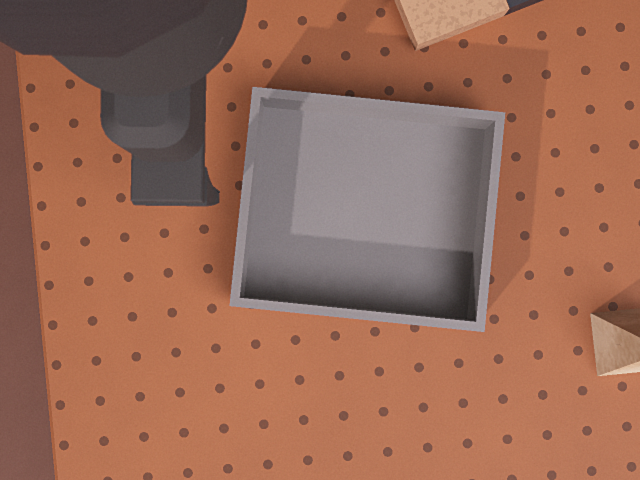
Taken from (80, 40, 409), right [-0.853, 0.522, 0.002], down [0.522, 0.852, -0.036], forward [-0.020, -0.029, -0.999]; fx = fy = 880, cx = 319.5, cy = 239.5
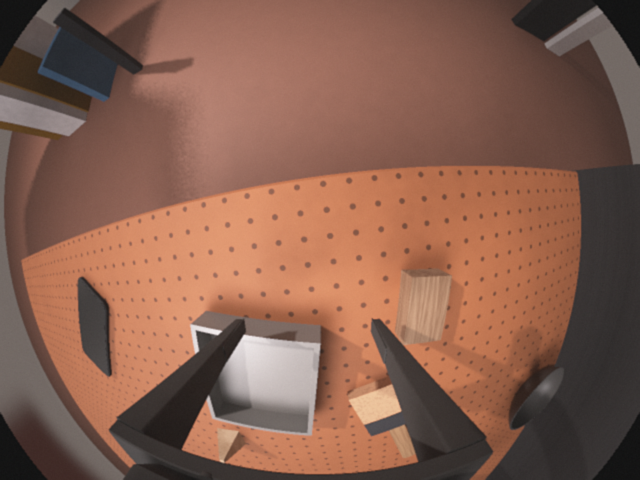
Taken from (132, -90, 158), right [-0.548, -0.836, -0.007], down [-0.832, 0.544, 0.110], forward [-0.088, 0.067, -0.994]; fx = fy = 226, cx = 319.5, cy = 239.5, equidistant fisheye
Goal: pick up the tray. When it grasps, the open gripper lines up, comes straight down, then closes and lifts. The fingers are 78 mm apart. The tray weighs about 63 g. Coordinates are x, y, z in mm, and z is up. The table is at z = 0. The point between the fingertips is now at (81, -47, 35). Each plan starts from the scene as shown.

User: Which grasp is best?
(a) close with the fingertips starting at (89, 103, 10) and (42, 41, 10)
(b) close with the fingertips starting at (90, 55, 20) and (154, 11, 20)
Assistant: (a)
